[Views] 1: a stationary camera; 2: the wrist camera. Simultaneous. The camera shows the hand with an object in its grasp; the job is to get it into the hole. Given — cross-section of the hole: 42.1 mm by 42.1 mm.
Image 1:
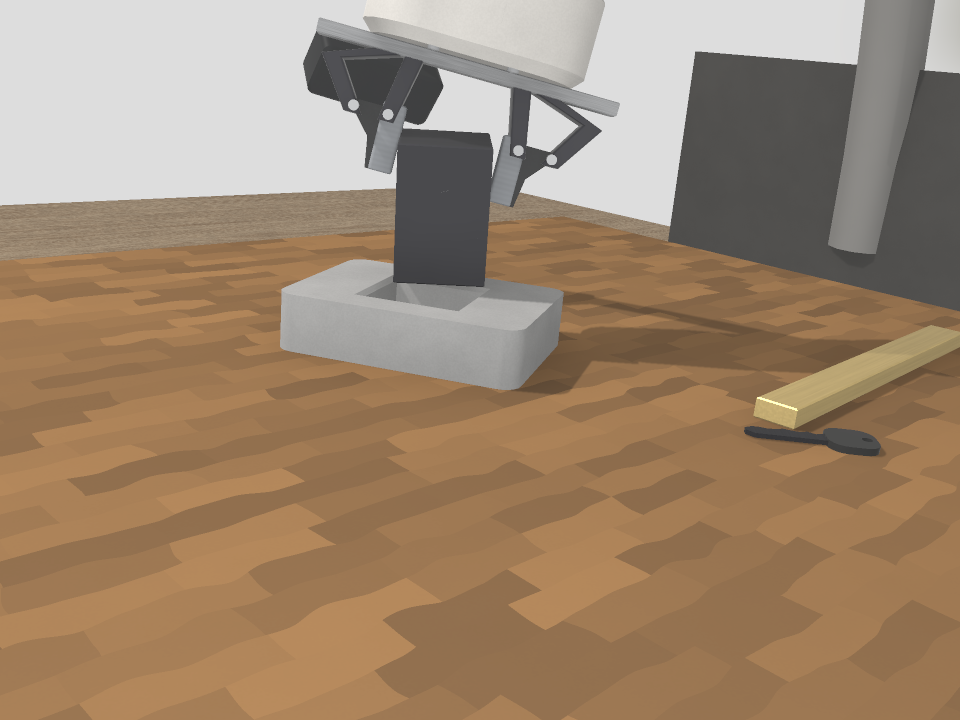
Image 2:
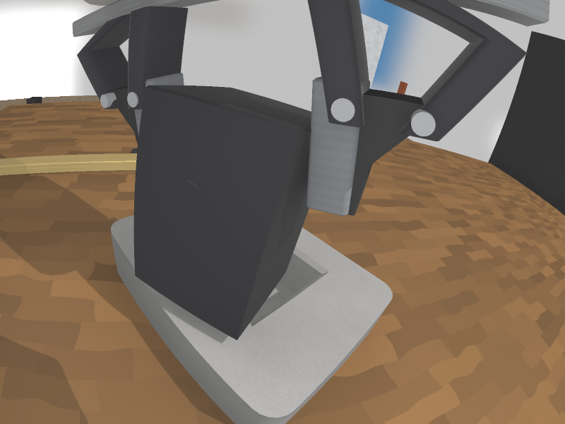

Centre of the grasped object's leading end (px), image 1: [439, 272]
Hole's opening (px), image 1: [424, 291]
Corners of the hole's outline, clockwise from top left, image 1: [360, 294], [397, 275], [485, 289], [455, 309]
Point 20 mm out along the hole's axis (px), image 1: [428, 246]
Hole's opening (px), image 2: [254, 261]
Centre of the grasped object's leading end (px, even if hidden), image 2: [215, 276]
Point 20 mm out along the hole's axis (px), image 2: [263, 221]
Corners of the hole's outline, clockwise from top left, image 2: [182, 250], [256, 221], [323, 270], [252, 319]
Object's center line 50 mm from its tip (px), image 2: [244, 137]
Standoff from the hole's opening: 4.4 mm
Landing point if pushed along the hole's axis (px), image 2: [214, 284]
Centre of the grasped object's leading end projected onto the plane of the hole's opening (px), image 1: [438, 281]
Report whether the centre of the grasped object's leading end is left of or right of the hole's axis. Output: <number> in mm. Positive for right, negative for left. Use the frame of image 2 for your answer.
-13.7
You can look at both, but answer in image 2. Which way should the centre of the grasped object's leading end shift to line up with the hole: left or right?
Right
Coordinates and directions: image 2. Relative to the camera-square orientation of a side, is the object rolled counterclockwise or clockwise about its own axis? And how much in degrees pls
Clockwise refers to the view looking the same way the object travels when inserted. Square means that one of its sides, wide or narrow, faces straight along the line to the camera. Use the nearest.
Clockwise, 26°
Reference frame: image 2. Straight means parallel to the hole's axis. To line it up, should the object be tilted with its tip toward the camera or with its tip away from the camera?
Tilt it 3° with its tip away from the camera.
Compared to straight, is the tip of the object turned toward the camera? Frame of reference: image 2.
Yes
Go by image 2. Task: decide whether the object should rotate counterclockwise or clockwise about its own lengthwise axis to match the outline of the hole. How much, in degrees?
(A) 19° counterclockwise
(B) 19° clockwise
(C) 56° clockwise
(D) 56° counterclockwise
B
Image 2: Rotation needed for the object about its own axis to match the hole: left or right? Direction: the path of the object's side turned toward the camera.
Left
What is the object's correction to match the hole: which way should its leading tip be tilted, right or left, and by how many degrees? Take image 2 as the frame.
Right, 3 degrees
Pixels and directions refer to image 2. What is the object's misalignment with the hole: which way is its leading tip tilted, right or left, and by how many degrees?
Left, 3 degrees
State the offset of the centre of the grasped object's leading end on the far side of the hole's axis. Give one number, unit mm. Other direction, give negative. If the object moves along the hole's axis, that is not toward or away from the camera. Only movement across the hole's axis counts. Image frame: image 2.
-16.7
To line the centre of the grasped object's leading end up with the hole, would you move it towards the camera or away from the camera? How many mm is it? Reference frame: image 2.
Away, 16.7 mm
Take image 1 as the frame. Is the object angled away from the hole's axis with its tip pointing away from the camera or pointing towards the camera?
Away
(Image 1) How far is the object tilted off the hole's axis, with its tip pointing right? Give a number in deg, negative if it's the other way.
+1
